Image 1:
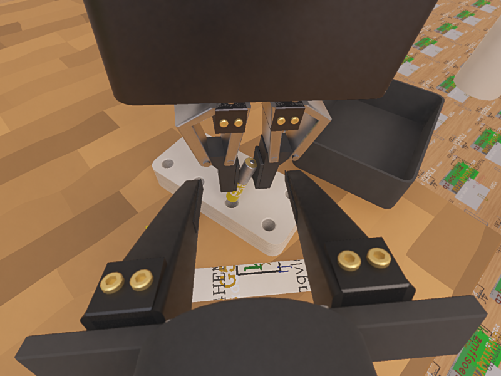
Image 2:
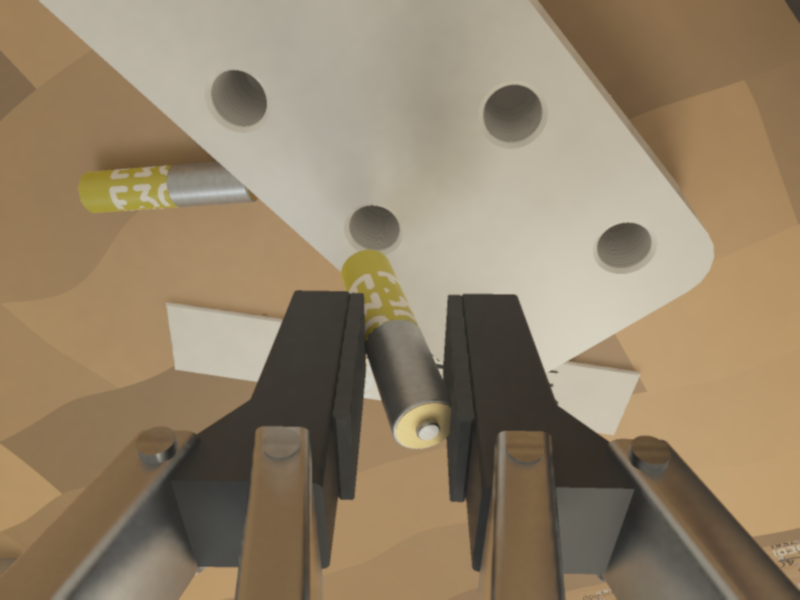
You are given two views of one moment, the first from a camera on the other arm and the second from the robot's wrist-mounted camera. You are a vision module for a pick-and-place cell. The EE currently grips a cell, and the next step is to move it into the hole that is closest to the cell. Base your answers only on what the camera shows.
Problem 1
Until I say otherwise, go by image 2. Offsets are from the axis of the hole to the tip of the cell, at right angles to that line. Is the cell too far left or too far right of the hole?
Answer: right
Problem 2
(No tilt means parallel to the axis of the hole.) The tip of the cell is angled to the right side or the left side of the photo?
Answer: It is angled to the left side.
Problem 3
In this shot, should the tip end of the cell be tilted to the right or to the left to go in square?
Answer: It should be tilted to the right.
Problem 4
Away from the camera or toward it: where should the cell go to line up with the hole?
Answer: Toward it
